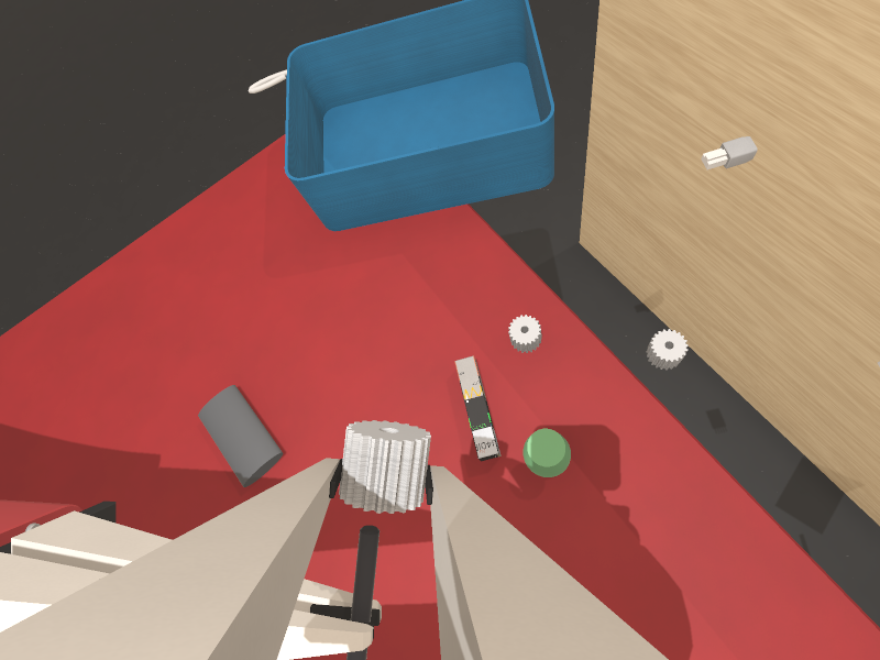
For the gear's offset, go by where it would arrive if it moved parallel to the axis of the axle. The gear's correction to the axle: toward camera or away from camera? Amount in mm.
Toward camera, 2.6 mm.
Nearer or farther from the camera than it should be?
farther
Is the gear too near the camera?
No
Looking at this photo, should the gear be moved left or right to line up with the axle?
It should be moved left.
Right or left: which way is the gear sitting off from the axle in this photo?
right
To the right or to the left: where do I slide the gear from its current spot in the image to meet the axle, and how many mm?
To the left, 2.3 mm
